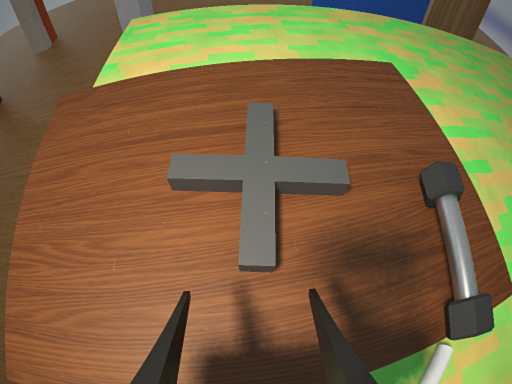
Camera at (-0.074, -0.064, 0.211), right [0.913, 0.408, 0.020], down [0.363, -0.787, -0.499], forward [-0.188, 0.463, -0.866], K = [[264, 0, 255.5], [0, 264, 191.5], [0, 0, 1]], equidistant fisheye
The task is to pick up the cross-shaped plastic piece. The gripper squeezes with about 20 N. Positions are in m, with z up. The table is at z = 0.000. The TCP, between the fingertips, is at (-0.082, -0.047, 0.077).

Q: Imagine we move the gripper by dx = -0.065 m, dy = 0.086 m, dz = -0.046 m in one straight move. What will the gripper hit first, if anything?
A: Nothing

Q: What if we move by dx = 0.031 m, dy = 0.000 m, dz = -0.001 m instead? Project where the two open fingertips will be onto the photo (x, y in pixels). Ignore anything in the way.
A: (245, 320) and (361, 311)

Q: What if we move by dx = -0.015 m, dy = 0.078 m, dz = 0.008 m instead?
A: (231, 159) and (329, 159)

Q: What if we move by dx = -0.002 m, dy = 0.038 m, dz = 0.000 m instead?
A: (219, 230) and (327, 227)

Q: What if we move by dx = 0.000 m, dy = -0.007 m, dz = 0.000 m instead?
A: (184, 304) and (304, 303)

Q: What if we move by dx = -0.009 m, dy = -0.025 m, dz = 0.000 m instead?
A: (153, 327) and (273, 331)

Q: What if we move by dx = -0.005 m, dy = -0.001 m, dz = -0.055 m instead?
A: (200, 303) and (285, 302)

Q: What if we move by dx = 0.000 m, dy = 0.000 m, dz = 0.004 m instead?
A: (188, 292) and (310, 290)
